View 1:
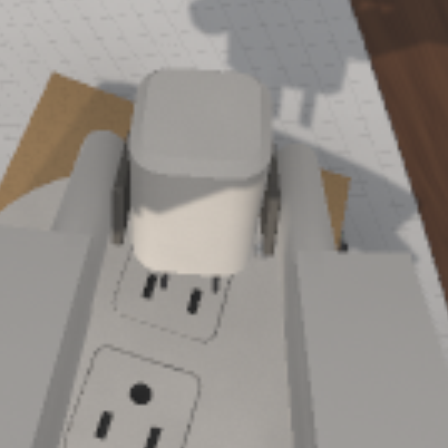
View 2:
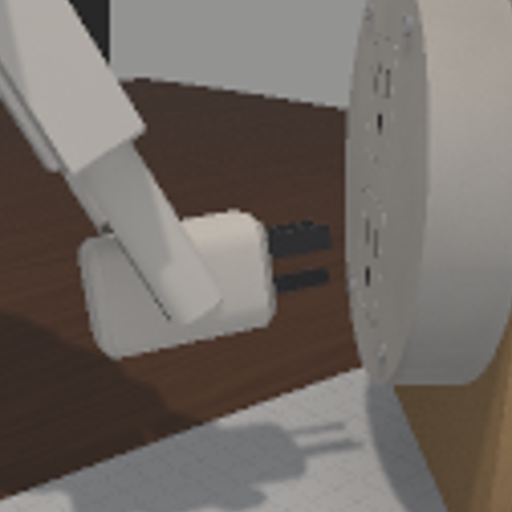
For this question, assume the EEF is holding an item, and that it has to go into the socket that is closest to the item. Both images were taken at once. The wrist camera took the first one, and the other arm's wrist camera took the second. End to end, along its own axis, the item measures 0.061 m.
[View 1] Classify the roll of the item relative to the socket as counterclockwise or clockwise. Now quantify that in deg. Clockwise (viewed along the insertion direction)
counterclockwise, 10°
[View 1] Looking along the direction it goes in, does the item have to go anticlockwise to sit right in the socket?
No
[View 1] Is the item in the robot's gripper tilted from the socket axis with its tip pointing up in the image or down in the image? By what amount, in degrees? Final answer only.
down, 10°
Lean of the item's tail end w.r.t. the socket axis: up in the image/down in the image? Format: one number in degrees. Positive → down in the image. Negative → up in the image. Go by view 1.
-10
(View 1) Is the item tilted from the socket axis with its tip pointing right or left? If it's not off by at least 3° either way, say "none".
right
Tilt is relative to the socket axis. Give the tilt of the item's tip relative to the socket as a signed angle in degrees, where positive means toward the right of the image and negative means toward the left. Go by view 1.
+11°
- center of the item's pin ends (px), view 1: (191, 264)
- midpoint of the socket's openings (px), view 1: (177, 277)
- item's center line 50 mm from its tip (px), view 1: (200, 147)
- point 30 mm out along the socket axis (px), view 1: (205, 239)
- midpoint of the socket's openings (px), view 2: (369, 254)
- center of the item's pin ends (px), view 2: (323, 253)
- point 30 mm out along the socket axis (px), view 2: (254, 253)
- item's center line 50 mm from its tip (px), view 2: (134, 290)
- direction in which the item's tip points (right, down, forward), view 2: [0.92, -0.23, 0.32]
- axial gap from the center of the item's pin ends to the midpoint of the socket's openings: 12 mm
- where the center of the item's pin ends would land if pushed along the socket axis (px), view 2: (369, 253)
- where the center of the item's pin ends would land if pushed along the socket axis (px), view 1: (180, 278)
